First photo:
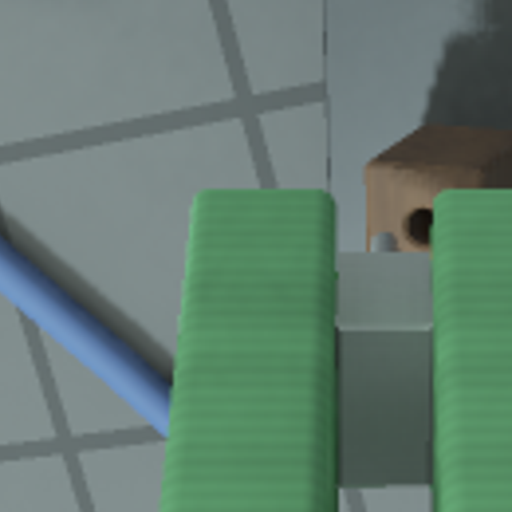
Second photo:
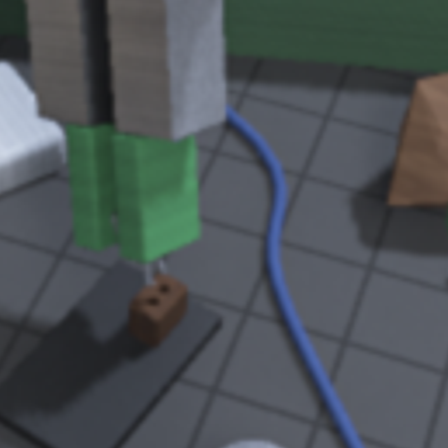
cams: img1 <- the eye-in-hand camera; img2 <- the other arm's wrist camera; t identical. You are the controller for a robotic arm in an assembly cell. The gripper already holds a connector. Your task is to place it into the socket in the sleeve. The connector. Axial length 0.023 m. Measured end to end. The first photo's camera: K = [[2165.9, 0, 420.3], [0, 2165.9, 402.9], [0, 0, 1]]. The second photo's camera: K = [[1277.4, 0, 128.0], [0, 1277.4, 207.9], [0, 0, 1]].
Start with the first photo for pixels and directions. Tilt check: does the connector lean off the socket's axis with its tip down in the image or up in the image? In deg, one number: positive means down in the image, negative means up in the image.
-2
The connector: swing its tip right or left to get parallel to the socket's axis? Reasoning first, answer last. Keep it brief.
Tip at (384, 277)
20 mm back along its center line: (384, 387)
If it were straight, that would be at (271, 370)
The difference has a component of 105.9 px right
At about 14.51 px/mm, that's 105.9 / 14.51 = 7.3 mm
Its back end leans asin(7.3 / 20) = 21° that way, so its tip points left
Final answer: right
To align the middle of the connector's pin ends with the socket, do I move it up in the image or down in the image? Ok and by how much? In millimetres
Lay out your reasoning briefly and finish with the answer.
Tip at (384, 277), socket at (423, 259)
Gap along the axis ≈ 8.3 mm
Pushed straight in, it lands at (424, 245)
Its miss has a component of 14.6 px up in the image
Scale that way ≈ 12.59 px/mm
Offset = 14.6 / 12.59 = 1.2 mm
Final answer: 1.2 mm down
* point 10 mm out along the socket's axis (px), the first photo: (375, 300)
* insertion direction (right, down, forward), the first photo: [0.35, -0.35, 0.87]
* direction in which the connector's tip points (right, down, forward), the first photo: [-0.02, -0.40, 0.91]
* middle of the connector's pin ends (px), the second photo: (156, 277)
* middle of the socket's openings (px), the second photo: (158, 295)
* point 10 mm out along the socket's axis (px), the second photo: (159, 270)
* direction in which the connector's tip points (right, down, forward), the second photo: [0.27, 0.81, 0.53]
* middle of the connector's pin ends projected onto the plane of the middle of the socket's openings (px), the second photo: (155, 297)
